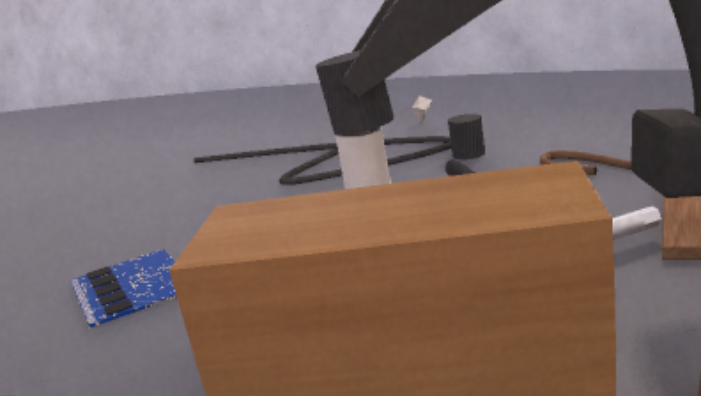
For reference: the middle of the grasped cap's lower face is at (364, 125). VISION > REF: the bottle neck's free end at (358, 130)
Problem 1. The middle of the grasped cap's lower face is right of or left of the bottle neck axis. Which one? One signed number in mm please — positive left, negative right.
-2.3
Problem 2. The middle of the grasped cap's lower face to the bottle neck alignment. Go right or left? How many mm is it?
left, 2.3 mm
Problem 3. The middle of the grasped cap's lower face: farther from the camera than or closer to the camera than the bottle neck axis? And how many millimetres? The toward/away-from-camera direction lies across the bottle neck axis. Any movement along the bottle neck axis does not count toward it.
Can't tell exactly from this view: somewhere between 5.0 mm closer and 6.0 mm farther. A closer look or another angle would help.
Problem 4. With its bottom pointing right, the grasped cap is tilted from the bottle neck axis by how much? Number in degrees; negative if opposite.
5
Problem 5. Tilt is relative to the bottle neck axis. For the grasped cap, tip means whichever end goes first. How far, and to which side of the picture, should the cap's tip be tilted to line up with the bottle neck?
5° to the left
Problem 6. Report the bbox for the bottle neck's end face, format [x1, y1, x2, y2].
[335, 124, 381, 137]
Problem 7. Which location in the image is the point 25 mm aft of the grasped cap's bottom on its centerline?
(346, 58)
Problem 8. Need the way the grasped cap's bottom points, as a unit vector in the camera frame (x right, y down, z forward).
[0.25, 0.91, 0.33]
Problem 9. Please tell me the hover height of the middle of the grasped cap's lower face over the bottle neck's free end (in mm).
1.7 mm
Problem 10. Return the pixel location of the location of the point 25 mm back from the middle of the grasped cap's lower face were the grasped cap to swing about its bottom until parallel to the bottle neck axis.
(352, 56)
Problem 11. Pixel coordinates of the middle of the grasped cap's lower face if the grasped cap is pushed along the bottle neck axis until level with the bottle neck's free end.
(364, 129)
